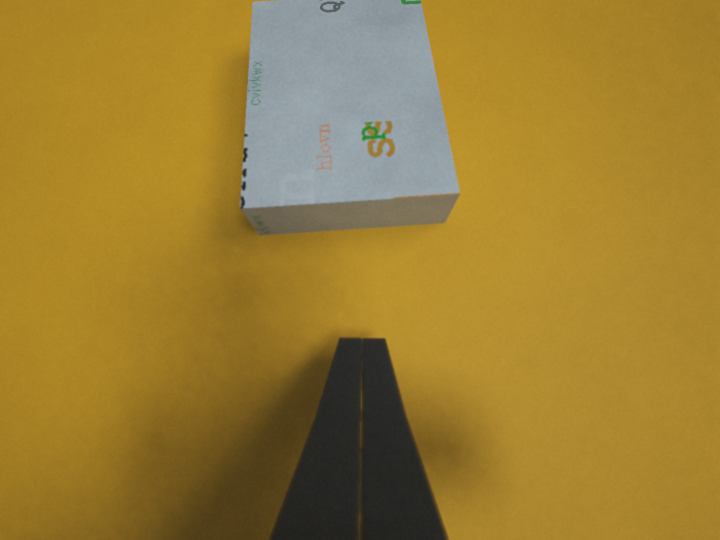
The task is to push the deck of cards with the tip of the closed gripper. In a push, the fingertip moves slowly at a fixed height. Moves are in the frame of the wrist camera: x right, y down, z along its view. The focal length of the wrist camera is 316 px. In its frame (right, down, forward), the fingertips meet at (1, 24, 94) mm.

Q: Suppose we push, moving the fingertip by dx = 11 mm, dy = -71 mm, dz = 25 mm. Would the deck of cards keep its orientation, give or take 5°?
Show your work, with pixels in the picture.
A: The push goes from (362, 349) to (391, 142).
In the picture, it goes mostly up.
The center of mass is at (344, 106). Projected to the push's height, it's at (344, 111).
The push's line passes right of the center of mass.
Pushing up, right of the center of mass, turns it counterclockwise.
Answer: No
